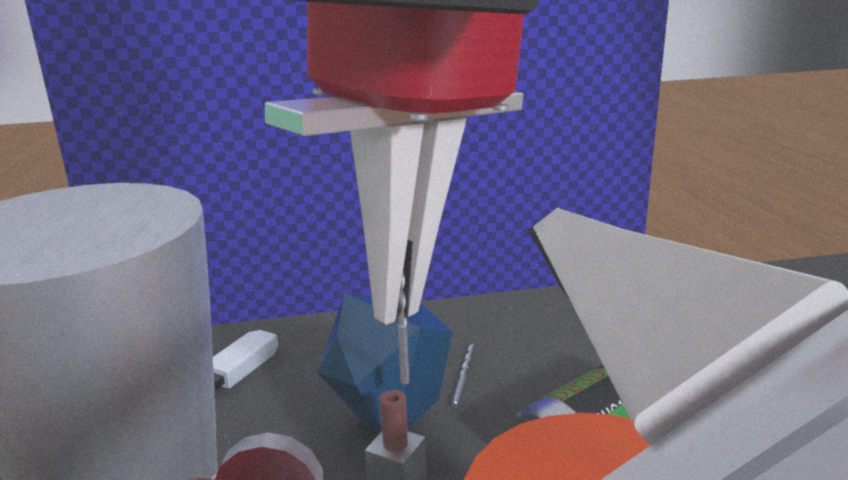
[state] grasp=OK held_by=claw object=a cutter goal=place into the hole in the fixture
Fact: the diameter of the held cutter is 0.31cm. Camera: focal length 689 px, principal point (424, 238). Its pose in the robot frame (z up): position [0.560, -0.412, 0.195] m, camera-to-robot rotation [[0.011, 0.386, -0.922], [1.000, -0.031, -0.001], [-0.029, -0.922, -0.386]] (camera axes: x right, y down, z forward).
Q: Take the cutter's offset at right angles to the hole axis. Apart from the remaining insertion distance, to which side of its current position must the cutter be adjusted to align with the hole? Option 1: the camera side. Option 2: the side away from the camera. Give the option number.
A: 1
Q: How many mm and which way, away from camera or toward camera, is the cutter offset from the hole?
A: 5.7 mm away from the camera.
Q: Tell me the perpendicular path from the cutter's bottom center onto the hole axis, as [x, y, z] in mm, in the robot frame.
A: [5.9, -4.2, 0.0]
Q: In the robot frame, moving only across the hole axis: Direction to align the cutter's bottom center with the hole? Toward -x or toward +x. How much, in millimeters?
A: 5.9 mm +x
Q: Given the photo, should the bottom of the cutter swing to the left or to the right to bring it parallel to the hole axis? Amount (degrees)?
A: 0°
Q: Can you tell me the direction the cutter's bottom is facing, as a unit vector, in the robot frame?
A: [0.00, 0.00, -1.00]
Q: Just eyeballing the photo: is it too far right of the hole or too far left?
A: It's too far right.
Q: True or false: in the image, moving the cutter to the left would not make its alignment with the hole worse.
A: True
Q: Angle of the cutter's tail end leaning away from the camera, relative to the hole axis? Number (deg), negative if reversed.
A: 0
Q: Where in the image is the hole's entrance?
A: (392, 397)
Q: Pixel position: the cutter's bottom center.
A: (404, 382)
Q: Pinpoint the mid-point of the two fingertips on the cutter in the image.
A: (396, 316)
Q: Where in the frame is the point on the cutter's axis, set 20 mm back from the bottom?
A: (402, 333)
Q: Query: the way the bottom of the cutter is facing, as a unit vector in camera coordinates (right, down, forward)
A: [0.03, 0.92, 0.39]
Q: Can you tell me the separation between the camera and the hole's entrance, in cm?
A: 24.5 cm
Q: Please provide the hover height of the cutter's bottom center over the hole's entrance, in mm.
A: 2.2
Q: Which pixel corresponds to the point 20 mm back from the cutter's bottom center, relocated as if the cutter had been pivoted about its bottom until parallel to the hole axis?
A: (402, 333)
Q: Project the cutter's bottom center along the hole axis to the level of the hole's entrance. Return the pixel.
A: (405, 387)
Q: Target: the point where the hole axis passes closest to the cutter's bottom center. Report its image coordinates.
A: (392, 392)
